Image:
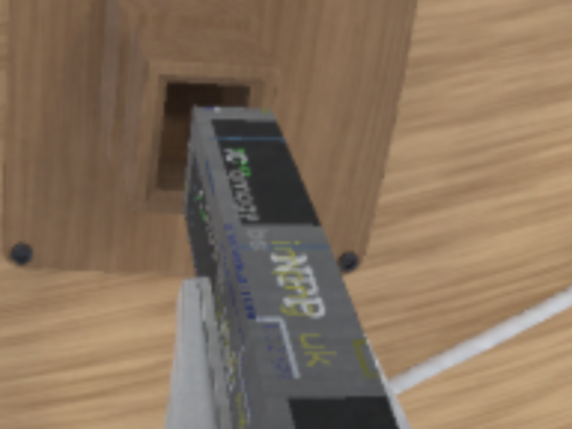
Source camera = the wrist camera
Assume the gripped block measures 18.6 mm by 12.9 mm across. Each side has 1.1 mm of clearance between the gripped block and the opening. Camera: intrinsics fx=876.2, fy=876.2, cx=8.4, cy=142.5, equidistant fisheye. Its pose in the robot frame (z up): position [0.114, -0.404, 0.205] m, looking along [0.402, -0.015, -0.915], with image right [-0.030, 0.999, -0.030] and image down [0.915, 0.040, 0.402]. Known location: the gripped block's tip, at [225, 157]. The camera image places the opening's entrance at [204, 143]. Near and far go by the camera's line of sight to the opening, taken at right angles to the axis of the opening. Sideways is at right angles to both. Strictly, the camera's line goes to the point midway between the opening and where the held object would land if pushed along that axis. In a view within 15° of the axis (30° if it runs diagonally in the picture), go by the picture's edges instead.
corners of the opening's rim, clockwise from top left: [168, 85], [253, 89], [237, 197], [156, 194]
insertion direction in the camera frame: [0.03, -0.40, 0.92]
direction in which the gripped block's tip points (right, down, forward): [0.07, -0.48, 0.88]
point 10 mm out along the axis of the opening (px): [214, 167]
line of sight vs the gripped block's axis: 31°
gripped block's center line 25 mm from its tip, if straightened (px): [259, 231]
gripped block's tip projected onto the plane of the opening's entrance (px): [215, 133]
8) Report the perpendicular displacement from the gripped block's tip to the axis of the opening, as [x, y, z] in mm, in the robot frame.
[1.9, -1.7, 0.0]
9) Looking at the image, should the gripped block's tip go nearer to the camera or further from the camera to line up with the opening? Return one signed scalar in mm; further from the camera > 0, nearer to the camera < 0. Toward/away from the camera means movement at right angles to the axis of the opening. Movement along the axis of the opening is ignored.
1
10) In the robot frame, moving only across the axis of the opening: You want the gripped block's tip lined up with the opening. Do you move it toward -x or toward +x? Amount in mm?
2 mm +x
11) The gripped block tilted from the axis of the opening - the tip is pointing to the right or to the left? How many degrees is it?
4° right
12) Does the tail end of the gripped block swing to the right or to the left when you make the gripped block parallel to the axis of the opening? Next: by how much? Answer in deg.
4° right
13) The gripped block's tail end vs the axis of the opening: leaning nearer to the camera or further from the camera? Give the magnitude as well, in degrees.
3° further
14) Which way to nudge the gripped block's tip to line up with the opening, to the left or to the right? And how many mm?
2 mm left
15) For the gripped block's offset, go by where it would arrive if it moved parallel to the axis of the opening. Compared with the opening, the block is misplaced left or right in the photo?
Right
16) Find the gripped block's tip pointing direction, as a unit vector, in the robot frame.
[-0.08, 0.03, -1.00]
